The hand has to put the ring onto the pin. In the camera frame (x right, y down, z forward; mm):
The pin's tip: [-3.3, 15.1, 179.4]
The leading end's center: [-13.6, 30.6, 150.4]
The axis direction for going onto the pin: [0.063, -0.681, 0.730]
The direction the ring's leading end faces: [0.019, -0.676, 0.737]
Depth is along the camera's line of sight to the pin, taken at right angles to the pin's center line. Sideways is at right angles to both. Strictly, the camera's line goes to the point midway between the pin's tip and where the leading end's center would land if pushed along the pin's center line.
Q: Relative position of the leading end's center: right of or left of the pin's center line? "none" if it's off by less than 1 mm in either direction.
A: Left
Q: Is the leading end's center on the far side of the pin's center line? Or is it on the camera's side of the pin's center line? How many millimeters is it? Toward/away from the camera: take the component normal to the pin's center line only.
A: 7.4 mm to the camera's side
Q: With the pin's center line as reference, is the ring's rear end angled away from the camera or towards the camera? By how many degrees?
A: 1° towards
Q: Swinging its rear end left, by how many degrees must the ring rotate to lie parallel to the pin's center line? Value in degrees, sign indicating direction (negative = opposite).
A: 2
